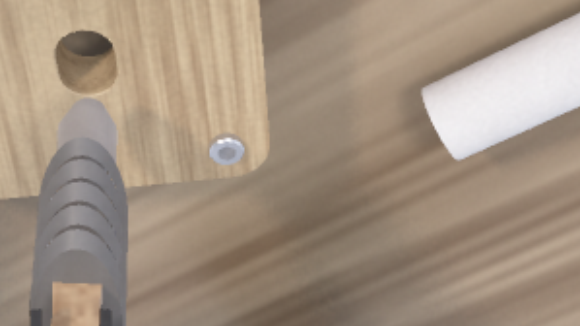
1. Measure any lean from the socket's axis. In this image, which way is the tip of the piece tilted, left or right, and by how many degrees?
Right, 2 degrees
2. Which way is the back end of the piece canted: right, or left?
It's canted left.
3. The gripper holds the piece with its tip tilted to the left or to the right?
The tip is tilted to the right.
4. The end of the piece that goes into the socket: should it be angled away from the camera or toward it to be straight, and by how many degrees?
Away from the camera, 4°
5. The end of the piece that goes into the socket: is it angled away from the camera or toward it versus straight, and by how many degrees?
Toward the camera, 4°
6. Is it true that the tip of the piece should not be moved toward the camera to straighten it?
Yes
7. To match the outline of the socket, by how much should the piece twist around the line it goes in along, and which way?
Anticlockwise, 9°.
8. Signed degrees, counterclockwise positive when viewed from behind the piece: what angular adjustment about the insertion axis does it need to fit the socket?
+9
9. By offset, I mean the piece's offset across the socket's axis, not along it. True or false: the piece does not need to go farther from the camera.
True
